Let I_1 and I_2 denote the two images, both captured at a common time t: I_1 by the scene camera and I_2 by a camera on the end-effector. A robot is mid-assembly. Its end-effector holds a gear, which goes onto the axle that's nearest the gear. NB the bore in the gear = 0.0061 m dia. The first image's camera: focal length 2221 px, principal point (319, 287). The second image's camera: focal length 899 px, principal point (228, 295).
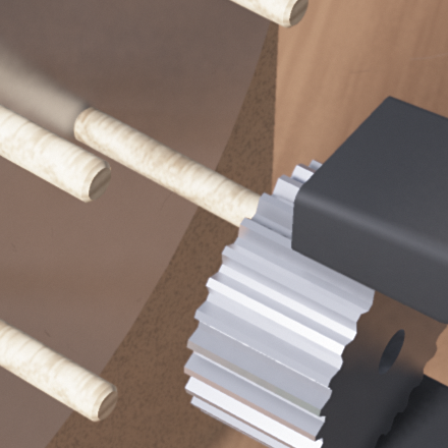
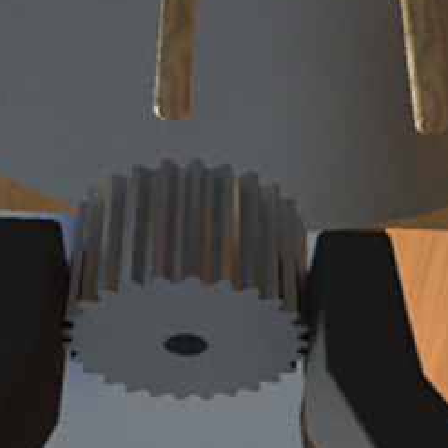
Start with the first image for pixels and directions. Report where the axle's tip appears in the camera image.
(99, 183)

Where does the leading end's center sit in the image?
(264, 286)

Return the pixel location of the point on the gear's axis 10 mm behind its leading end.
(332, 321)

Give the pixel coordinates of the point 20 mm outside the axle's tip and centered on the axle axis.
(227, 253)

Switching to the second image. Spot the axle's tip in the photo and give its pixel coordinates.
(171, 111)

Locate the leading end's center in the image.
(190, 235)

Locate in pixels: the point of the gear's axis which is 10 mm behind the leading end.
(187, 293)

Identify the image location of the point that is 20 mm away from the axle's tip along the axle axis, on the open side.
(165, 213)

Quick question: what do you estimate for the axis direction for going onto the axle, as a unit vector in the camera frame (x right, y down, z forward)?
[0.02, -0.87, 0.50]

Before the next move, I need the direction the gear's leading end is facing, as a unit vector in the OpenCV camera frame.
[0.01, -0.84, 0.54]

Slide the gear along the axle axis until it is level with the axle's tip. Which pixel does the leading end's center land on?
(195, 107)

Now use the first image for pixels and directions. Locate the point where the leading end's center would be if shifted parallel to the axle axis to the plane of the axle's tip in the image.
(107, 200)

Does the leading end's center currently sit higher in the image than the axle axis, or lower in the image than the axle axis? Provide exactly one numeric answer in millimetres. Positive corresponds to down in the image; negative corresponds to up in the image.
+1.4

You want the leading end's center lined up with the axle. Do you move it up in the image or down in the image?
Up

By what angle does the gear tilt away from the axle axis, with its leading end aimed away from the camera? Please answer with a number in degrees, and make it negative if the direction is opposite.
-2

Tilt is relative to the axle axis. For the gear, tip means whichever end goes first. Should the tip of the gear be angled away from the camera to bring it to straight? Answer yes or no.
yes

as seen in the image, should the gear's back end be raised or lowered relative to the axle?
it should be lowered.

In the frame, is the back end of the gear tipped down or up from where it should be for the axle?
up

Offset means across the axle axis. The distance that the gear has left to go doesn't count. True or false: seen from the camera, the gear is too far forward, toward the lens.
False

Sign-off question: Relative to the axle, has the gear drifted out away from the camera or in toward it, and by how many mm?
Out away from the camera, 3.8 mm

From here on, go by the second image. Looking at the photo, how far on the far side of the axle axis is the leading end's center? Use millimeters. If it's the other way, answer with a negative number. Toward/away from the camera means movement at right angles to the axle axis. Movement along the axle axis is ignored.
-1.4

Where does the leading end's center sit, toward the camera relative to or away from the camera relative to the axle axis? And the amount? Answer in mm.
1.4 mm toward
